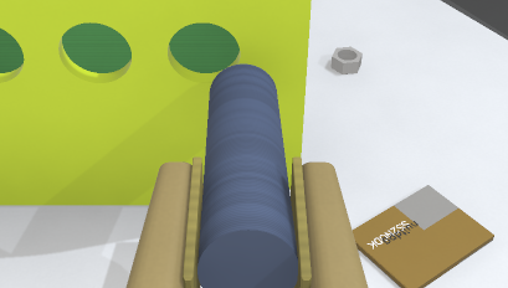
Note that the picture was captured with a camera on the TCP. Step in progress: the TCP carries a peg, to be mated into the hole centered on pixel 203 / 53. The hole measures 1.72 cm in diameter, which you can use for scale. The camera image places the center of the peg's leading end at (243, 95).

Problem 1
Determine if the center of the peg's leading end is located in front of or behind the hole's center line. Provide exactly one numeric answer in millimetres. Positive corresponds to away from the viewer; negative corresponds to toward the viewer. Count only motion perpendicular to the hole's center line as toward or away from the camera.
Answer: +6.9
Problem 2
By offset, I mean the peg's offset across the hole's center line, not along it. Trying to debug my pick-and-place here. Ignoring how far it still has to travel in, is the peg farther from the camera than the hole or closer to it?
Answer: Farther
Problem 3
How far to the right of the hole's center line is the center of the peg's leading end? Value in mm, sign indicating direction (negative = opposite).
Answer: +9.7
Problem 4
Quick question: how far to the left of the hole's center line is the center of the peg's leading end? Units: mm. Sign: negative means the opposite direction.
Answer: -9.7
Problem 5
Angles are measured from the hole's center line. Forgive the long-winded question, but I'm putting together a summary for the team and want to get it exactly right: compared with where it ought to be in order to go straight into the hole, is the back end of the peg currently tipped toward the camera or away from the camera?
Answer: Toward
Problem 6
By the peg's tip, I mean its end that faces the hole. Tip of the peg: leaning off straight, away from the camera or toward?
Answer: Away
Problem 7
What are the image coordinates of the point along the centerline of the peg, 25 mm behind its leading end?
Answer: (244, 147)
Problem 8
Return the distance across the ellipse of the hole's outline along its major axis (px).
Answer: 73
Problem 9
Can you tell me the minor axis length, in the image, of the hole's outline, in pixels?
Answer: 60
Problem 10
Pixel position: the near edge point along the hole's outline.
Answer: (204, 22)
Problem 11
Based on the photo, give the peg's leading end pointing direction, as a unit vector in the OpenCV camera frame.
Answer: [-0.02, -0.47, 0.88]
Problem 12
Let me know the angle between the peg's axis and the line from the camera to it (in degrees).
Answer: 25
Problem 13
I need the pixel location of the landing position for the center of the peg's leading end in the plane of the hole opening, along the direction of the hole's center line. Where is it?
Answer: (243, 79)
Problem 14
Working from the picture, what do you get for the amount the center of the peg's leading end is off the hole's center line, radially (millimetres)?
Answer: 11.8
